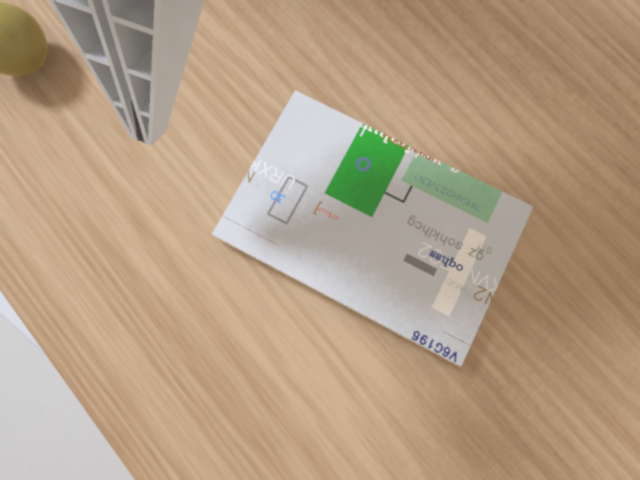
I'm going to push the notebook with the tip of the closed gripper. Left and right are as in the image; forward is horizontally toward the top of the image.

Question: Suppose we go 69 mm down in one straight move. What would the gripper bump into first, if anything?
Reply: The table
